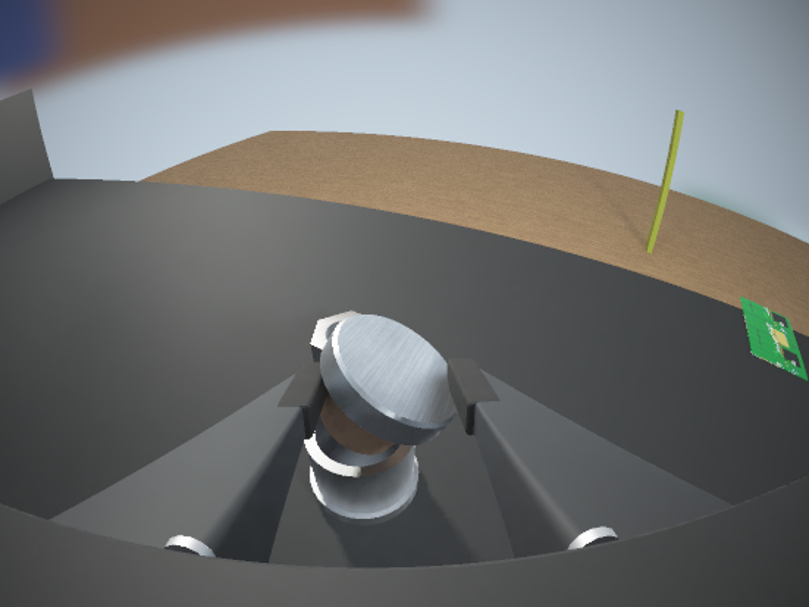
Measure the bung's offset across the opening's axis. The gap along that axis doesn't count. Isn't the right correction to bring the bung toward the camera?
No
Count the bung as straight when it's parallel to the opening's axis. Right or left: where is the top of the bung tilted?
right
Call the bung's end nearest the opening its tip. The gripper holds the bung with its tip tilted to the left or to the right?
The tip is tilted to the left.
